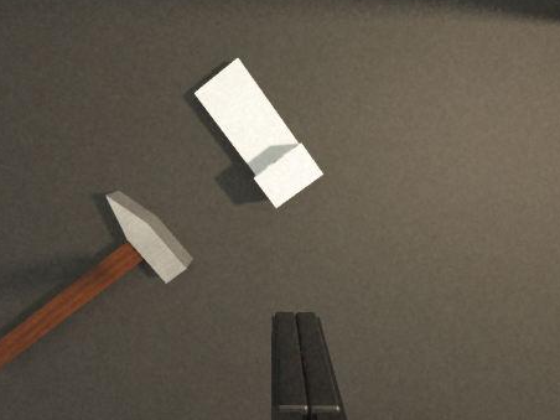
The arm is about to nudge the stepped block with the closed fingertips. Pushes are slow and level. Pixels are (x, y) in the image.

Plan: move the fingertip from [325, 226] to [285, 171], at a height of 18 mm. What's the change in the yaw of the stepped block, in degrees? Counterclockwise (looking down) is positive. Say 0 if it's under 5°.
0
